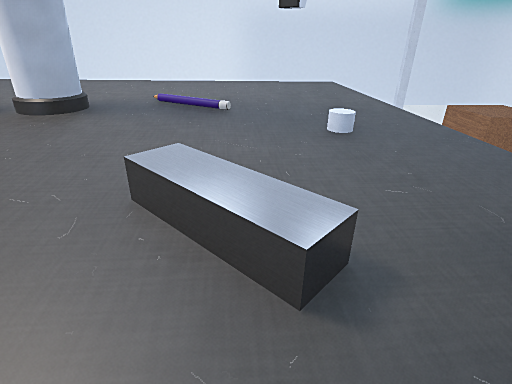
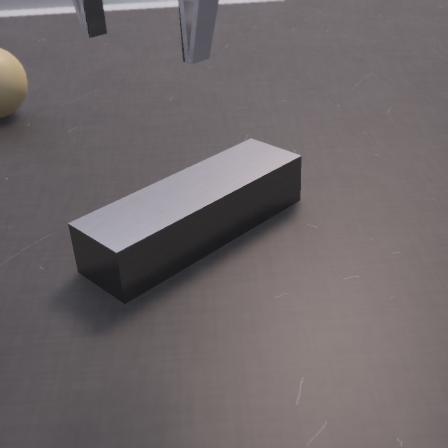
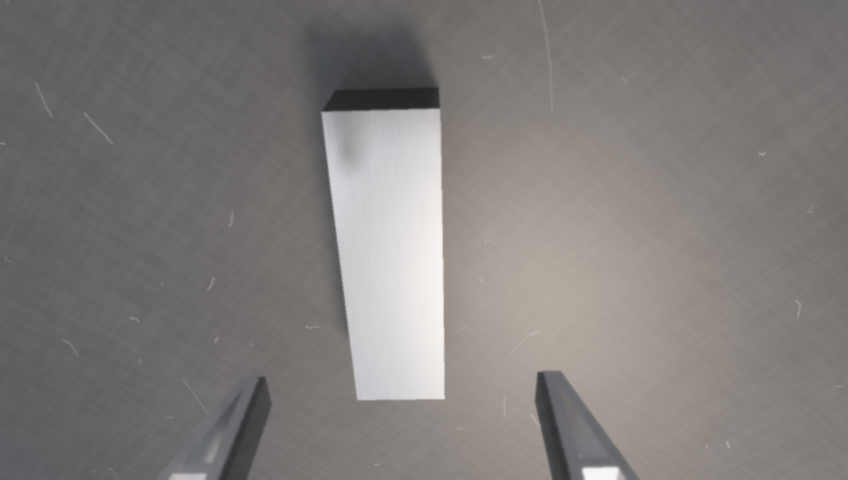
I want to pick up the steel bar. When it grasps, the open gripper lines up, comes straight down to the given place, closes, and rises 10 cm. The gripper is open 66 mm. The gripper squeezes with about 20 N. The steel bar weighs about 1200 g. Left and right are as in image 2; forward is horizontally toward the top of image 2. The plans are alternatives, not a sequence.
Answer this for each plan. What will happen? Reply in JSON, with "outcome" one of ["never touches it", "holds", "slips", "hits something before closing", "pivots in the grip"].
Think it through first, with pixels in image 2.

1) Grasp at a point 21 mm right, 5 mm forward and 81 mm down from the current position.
Open fingertips: [160, 176] and [246, 215]
Their height above the table: 25 mm
Way in: clear.
The fingers overlap it by 4 mm from their tips.
Width at the pads: 38 mm
Once gripped, the pads press on it head-on.
Weight: about 1200 g
Center of mass: [196, 210], 1 mm horizontally from the middle of where it's gripped
The pads can hold that.
Answer: {"outcome": "holds"}

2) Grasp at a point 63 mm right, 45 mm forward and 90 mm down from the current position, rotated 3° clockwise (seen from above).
Open fingertips: [235, 158] and [316, 193]
Their height above the table: 15 mm
Way in: clear.
The fingers overlap it by 14 mm from their tips.
Width at the pads: 38 mm
Once gripped, the pads press on it head-on.
Weight: about 1200 g
Center of mass: [196, 210], 58 mm horizontally from the middle of where it's gripped
That's more twist than the pads can resist.
Answer: {"outcome": "pivots in the grip"}
